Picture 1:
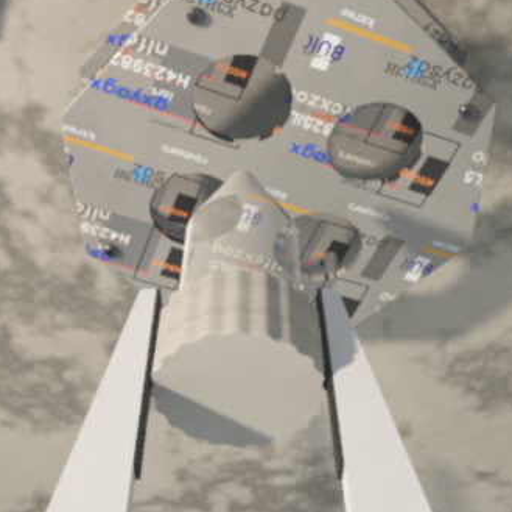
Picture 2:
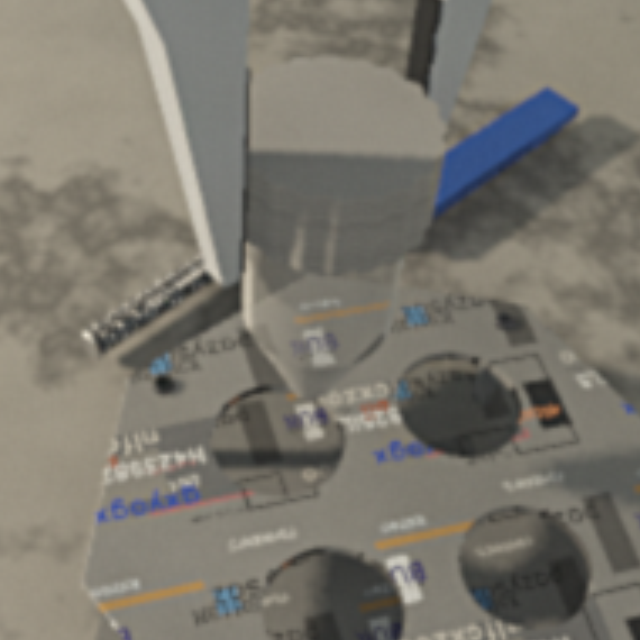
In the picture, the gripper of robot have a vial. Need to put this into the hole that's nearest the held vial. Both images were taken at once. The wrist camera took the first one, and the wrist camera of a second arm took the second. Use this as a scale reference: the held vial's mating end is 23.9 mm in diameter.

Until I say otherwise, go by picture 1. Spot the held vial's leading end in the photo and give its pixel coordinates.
[243, 180]
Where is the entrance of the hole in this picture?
[242, 100]
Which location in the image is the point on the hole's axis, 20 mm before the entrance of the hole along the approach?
[242, 141]
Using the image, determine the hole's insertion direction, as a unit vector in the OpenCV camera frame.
[0.01, -0.56, 0.83]
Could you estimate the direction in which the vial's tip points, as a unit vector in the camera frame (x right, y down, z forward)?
[0.02, -0.57, 0.82]
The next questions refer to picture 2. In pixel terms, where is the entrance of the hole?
[277, 439]
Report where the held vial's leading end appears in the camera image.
[309, 386]
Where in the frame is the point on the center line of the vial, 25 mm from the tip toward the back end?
[319, 295]
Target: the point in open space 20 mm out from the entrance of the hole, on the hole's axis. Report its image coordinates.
[282, 378]
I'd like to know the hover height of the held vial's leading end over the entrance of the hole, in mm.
25.5
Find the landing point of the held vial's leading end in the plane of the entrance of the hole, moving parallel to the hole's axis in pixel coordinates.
[301, 464]
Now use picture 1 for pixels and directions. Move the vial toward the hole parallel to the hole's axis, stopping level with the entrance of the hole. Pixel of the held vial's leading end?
[243, 125]
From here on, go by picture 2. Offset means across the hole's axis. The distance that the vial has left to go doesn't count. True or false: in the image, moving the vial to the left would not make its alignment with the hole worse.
True
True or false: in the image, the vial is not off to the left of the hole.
True
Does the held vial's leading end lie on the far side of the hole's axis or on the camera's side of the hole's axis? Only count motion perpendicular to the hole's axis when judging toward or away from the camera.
Camera's side
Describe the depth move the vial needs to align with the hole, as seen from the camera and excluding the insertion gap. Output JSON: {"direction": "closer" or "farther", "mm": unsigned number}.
{"direction": "farther", "mm": 5.4}
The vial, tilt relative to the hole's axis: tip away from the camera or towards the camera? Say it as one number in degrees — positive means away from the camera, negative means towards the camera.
1
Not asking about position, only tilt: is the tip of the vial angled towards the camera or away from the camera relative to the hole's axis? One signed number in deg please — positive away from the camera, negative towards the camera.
1
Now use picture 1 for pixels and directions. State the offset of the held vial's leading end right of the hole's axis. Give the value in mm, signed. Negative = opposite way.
0.3
